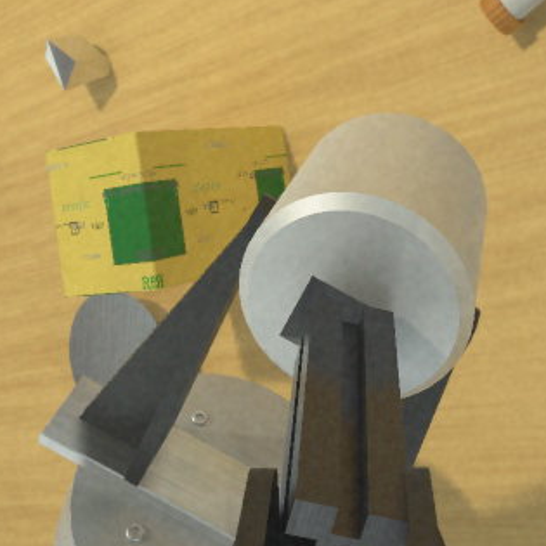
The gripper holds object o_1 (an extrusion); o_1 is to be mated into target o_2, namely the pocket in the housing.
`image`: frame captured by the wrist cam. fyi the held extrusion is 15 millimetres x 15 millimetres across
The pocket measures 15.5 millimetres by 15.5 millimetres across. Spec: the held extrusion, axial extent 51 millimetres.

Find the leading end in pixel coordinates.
[343, 337]
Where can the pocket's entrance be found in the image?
[331, 325]
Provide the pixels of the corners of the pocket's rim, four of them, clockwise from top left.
[312, 275], [385, 315], [349, 374], [279, 335]
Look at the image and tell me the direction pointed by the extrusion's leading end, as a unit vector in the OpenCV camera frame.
[0.00, -0.33, 0.94]
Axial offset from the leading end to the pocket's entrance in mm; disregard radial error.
3 mm
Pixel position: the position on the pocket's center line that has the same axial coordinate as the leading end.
[327, 335]
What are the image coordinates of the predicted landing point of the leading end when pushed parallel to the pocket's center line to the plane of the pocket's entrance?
[347, 327]
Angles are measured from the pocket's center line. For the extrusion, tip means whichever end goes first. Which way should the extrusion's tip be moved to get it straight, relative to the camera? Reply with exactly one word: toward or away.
toward
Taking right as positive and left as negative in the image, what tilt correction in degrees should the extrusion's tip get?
10.5°
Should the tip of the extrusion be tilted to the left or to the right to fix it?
The tip should be tilted to the right.
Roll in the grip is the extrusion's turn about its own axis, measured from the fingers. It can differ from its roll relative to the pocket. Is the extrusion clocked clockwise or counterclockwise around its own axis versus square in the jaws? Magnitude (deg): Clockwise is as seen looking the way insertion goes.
clockwise, 14.9°
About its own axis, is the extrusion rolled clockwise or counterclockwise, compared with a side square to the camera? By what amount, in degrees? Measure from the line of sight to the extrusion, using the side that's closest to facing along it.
clockwise, 13.1°
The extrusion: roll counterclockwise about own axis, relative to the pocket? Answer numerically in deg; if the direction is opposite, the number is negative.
11.9
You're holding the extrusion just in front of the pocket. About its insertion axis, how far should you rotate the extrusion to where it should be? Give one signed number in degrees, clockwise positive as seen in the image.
+11.9°
